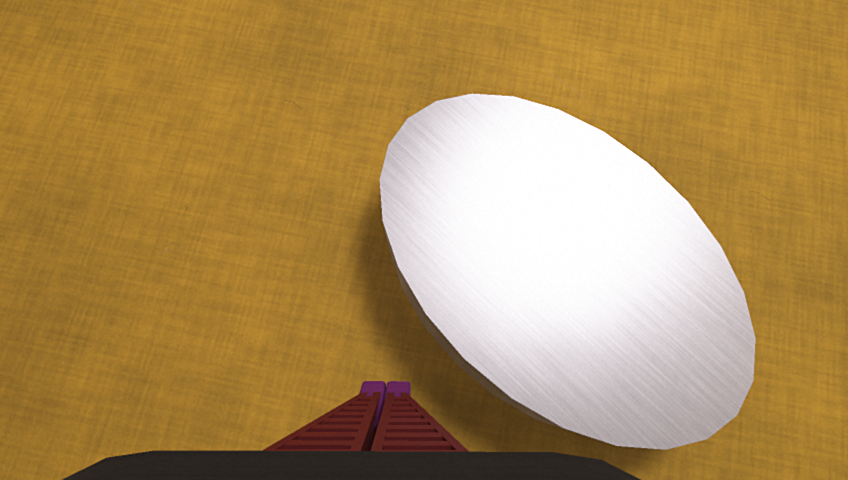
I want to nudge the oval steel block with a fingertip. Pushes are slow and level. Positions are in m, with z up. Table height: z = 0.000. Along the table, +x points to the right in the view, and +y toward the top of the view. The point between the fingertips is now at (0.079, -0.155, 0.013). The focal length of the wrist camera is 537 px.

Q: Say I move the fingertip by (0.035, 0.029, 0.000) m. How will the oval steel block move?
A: It slides along with almost no turn.

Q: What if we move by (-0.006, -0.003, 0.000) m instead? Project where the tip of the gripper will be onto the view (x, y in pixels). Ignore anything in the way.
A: (367, 420)

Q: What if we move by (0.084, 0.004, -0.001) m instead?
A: (657, 395)
